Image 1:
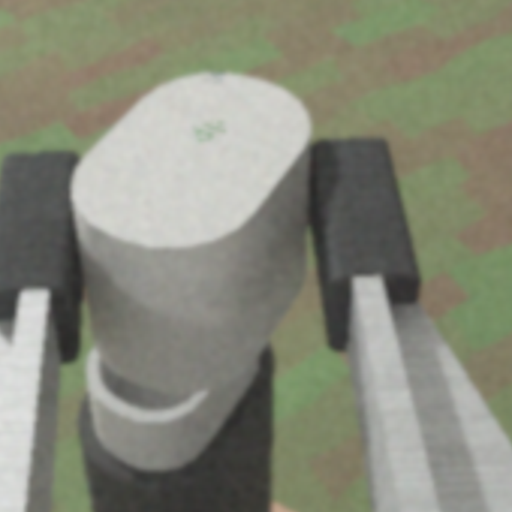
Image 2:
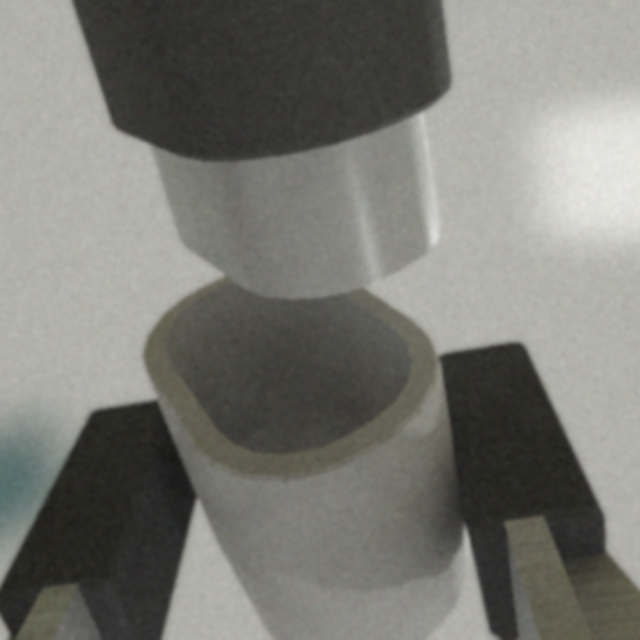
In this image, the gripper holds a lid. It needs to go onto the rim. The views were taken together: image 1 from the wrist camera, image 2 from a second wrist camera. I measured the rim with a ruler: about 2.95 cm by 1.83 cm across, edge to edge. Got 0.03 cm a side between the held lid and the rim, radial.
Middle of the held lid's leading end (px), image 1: [202, 296]
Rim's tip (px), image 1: [174, 337]
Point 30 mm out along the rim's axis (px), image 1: [164, 191]
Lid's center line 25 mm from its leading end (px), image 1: [194, 155]
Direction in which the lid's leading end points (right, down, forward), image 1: [0.05, 0.82, 0.57]
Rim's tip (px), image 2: [298, 227]
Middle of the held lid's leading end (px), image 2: [278, 344]
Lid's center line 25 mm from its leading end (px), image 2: [329, 516]
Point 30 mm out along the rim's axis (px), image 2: [354, 470]
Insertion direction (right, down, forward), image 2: [-0.18, -0.91, -0.38]
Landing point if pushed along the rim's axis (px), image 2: [252, 243]
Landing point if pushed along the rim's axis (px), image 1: [204, 346]
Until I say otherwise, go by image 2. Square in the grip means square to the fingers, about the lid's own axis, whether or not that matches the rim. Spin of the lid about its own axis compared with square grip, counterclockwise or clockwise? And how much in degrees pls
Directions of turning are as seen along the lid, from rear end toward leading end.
Clockwise, 32°
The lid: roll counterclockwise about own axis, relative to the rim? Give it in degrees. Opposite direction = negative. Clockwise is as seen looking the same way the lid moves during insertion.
3
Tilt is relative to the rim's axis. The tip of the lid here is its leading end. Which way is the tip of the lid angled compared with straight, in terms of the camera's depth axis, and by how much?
Toward the camera, 4°
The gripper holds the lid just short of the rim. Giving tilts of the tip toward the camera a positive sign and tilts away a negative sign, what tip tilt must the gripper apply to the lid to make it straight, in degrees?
-4°
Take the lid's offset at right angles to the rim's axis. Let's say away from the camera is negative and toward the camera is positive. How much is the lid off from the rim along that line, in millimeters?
+1.0 mm
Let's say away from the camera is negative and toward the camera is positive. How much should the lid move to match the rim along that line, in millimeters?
-1.0 mm
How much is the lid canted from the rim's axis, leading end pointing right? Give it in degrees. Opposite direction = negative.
-1
